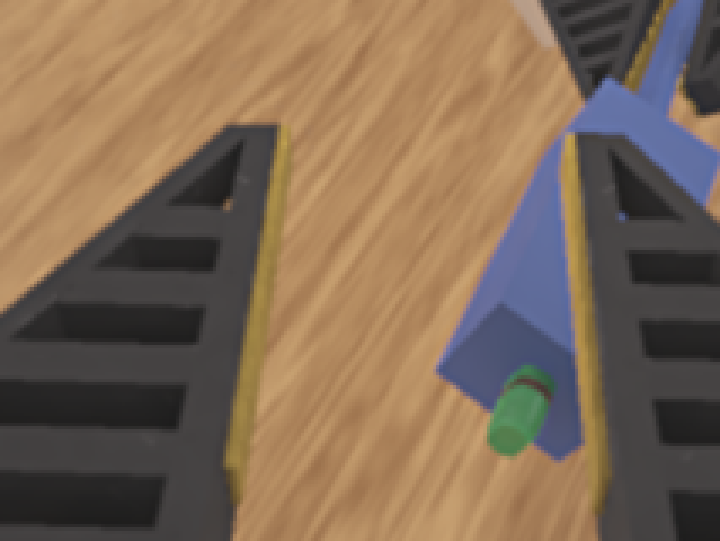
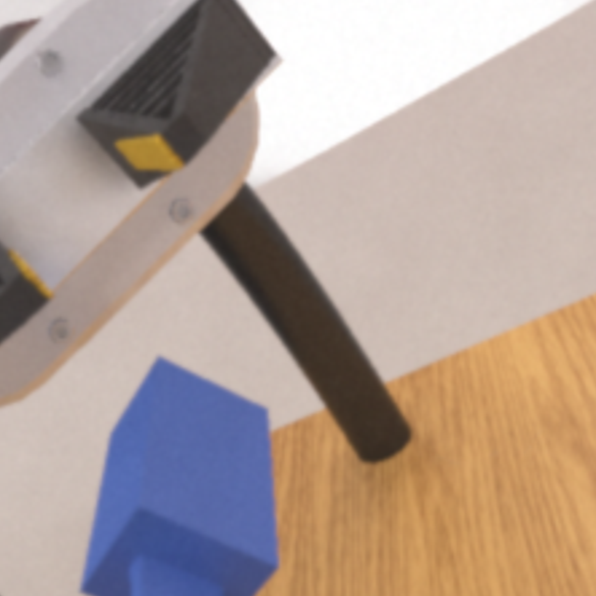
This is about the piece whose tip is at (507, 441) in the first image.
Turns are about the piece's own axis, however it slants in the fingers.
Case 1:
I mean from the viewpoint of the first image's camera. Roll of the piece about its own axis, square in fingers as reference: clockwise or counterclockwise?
Counterclockwise
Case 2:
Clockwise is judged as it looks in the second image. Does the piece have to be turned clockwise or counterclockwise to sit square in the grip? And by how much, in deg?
Counterclockwise, 27°
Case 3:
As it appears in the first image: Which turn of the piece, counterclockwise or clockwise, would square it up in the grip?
Clockwise
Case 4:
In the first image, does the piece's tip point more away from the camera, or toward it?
Toward
